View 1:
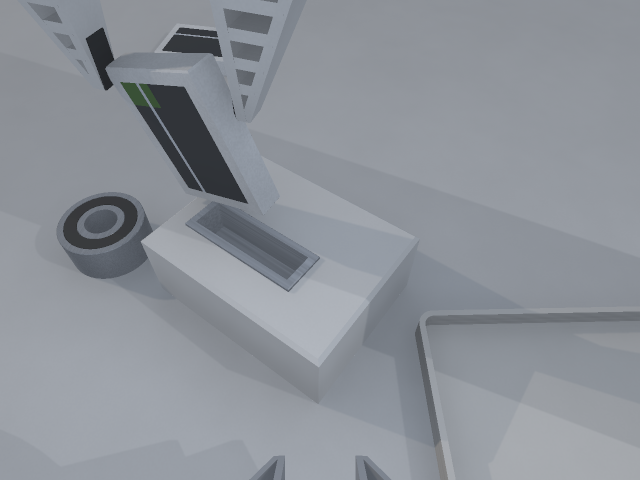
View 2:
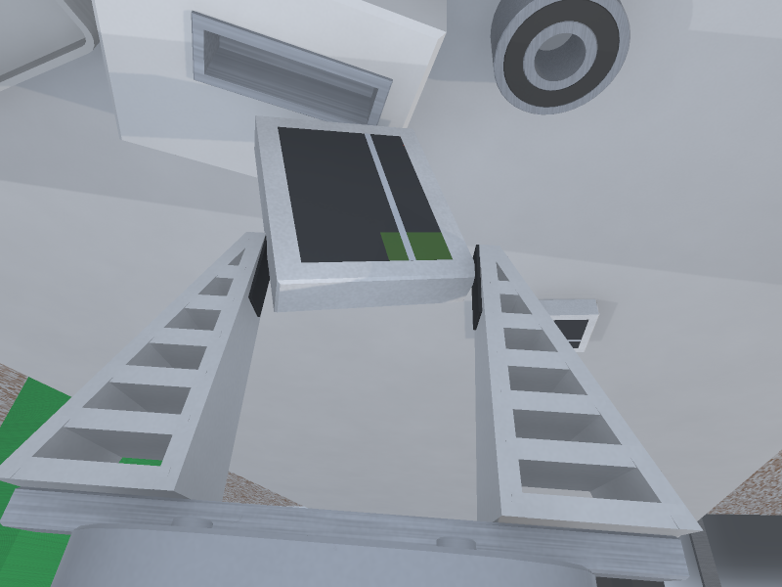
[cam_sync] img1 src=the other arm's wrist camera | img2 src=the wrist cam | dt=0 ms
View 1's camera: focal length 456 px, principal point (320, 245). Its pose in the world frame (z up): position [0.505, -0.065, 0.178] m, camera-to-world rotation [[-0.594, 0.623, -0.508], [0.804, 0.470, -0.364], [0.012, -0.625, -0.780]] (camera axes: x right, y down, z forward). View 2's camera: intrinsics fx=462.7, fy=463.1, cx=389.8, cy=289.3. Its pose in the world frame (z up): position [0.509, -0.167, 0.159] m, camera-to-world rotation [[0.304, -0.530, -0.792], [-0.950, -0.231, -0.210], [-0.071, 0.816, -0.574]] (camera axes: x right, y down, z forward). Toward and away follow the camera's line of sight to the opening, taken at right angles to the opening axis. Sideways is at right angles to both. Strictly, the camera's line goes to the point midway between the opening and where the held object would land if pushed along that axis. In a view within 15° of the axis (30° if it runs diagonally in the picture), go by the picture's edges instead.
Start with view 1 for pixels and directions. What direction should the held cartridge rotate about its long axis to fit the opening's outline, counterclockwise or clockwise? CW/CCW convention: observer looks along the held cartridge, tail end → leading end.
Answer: clockwise
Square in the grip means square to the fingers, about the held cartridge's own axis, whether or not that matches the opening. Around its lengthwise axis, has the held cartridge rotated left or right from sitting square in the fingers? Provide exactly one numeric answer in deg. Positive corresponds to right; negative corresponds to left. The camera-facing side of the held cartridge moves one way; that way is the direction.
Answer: -14.3
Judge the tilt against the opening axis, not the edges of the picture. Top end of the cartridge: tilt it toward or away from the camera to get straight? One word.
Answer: toward
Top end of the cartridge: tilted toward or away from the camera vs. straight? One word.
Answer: away
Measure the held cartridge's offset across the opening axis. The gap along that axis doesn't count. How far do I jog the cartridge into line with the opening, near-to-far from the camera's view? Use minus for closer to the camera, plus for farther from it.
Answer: -16.7 mm
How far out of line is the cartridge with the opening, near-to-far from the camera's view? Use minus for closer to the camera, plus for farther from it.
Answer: +16.7 mm
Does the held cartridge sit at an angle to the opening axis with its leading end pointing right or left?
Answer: right
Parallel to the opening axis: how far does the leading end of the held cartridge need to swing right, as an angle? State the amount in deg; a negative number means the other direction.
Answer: -15.7
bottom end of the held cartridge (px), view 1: (231, 195)
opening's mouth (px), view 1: (250, 238)
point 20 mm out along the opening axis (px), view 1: (244, 203)
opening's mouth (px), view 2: (291, 81)
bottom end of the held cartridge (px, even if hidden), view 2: (335, 137)
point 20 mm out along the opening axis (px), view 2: (276, 124)
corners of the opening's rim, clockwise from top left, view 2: (203, 29), (378, 88), (366, 125), (204, 74)
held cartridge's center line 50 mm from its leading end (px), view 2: (373, 266)
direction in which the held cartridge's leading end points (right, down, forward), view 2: [-0.24, -0.78, 0.57]
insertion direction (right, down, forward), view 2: [0.07, -0.82, 0.57]
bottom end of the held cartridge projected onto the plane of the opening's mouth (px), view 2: (339, 119)
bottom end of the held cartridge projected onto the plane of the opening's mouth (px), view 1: (233, 210)
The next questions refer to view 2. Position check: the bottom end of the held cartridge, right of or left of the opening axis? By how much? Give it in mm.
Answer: right, 16.1 mm
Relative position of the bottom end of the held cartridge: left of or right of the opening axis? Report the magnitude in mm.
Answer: right, 16.1 mm
